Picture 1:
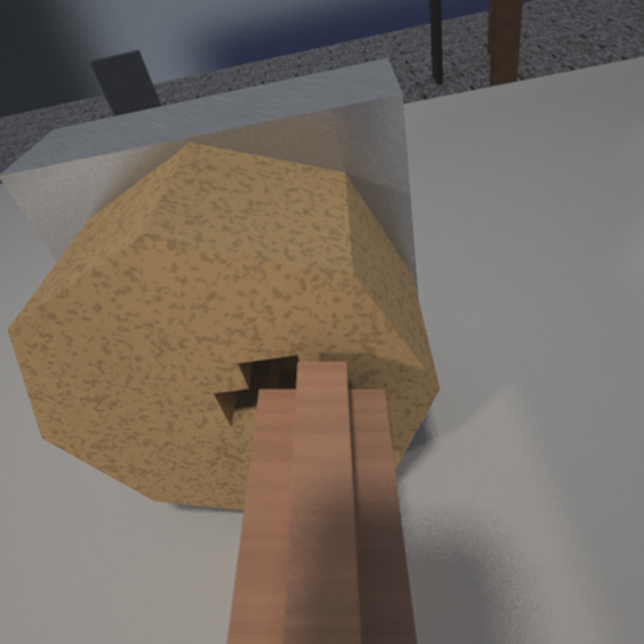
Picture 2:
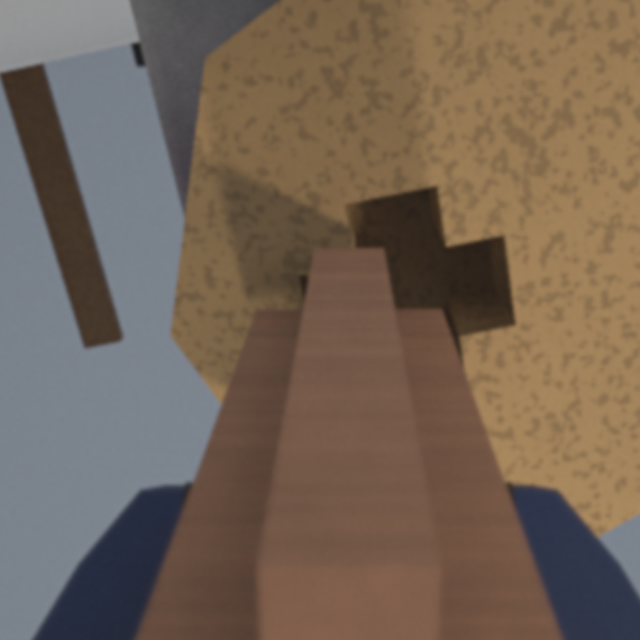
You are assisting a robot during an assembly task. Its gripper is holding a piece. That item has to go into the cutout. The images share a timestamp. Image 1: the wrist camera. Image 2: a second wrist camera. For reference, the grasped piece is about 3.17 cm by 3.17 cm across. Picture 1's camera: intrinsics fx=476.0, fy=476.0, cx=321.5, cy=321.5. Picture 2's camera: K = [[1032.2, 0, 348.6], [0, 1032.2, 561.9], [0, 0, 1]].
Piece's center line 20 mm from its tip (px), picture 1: [321, 472]
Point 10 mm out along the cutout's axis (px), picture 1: [282, 433]
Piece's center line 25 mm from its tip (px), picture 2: [349, 384]
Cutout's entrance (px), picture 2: [408, 301]
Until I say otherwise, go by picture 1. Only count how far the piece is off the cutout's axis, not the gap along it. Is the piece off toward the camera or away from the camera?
toward the camera
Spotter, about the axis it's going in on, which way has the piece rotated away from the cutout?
Clockwise
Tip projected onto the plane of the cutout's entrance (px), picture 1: [321, 389]
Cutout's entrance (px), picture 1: [284, 403]
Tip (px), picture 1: [321, 404]
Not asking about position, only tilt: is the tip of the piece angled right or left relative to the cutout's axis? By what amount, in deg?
0 degrees
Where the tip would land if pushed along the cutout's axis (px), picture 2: [349, 335]
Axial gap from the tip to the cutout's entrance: 5 mm
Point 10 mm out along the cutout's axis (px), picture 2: [411, 313]
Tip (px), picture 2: [349, 343]
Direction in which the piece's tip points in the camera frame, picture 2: [0.00, -0.44, 0.90]
